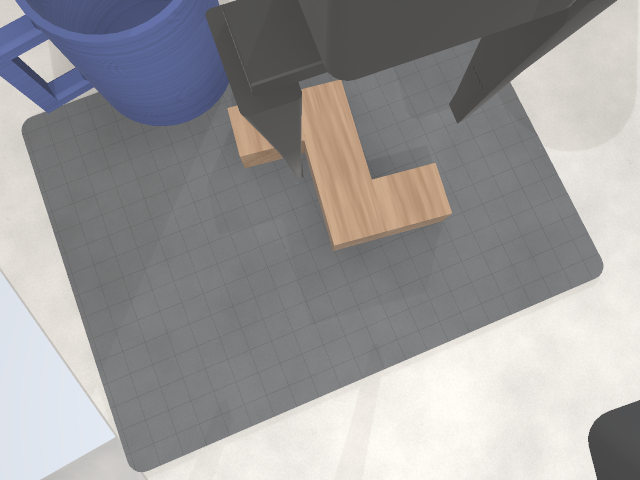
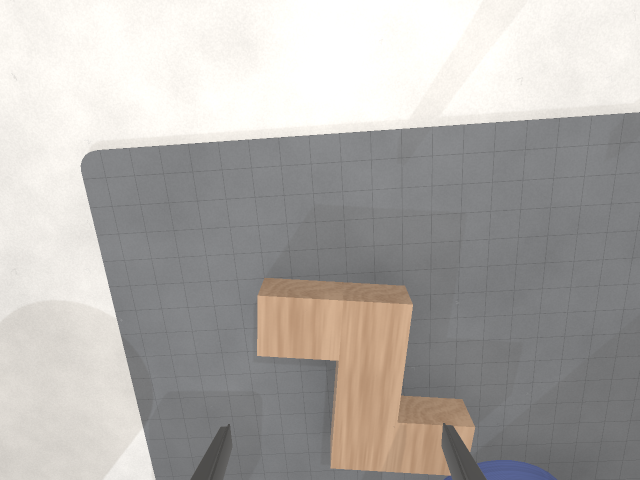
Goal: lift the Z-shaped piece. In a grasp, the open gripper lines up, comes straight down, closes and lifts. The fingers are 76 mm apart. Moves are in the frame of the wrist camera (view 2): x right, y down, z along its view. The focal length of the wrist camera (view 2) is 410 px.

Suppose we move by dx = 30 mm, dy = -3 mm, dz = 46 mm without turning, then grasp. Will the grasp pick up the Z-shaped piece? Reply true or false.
true

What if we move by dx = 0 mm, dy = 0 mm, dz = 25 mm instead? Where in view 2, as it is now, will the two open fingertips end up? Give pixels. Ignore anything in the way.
[244, 407] and [424, 405]

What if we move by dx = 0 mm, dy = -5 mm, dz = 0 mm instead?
[231, 420] and [441, 419]

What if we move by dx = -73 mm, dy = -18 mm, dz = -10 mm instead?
[9, 396] and [232, 394]
